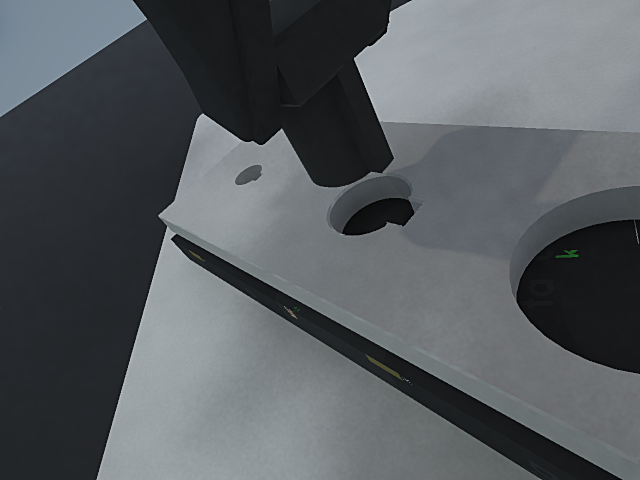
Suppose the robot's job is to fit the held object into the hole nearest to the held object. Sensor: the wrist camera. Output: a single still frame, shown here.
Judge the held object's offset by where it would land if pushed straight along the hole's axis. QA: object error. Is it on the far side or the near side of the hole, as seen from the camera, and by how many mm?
Far side, 1.1 mm

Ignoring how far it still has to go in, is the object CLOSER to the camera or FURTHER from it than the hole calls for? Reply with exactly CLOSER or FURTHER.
FURTHER

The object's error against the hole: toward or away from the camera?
Away
